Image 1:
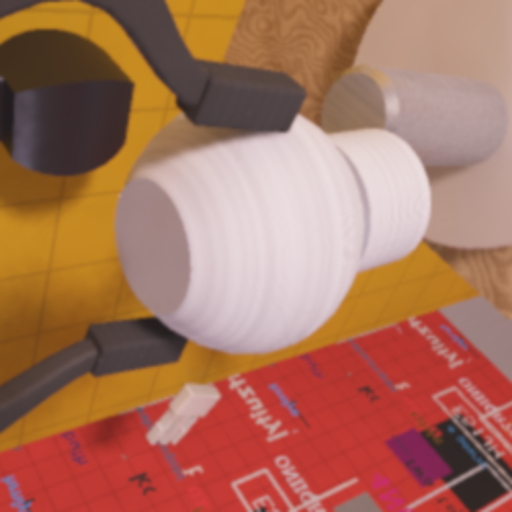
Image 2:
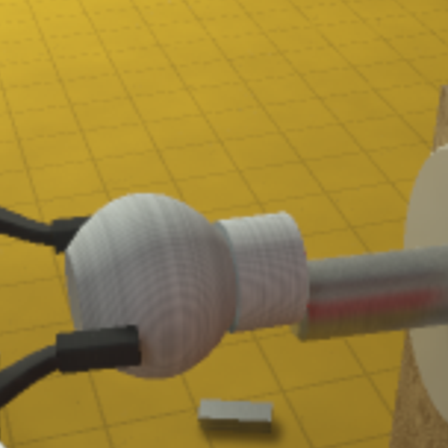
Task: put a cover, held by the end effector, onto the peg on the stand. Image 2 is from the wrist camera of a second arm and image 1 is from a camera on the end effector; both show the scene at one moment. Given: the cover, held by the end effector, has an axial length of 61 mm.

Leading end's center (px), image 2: (289, 268)
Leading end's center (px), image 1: (374, 196)
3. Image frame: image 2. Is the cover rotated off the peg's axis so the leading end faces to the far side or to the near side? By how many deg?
7 deg to the far side
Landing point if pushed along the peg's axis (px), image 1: (384, 195)
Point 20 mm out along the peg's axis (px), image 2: (227, 310)
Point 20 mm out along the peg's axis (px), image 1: (293, 112)
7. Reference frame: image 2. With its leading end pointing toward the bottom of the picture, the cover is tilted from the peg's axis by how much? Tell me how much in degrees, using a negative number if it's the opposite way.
-1
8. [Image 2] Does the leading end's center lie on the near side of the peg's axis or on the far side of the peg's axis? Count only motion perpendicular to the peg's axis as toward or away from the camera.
Near side
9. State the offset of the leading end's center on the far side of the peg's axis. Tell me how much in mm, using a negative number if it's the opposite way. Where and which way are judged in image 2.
-19.2
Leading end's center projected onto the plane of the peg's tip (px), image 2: (302, 267)
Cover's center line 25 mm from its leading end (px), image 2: (204, 280)
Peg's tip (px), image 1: (352, 115)
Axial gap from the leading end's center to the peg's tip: 3.6 mm
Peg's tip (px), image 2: (292, 302)
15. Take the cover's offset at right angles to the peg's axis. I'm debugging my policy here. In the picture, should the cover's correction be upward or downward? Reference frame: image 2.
Downward
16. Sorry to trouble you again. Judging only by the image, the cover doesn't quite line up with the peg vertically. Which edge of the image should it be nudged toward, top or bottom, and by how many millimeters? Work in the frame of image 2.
Bottom, 9.9 mm
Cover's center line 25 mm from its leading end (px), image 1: (296, 214)
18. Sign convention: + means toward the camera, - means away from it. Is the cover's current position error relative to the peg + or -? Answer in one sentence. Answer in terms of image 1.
The error is +.
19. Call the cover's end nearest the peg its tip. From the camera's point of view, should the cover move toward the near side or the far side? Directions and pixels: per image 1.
Toward the far side.
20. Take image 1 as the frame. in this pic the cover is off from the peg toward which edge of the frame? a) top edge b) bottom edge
b
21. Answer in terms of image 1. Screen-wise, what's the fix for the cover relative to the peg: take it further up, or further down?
Take it further up on the screen.
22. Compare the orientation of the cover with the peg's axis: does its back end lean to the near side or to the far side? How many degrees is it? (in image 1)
1 deg to the far side
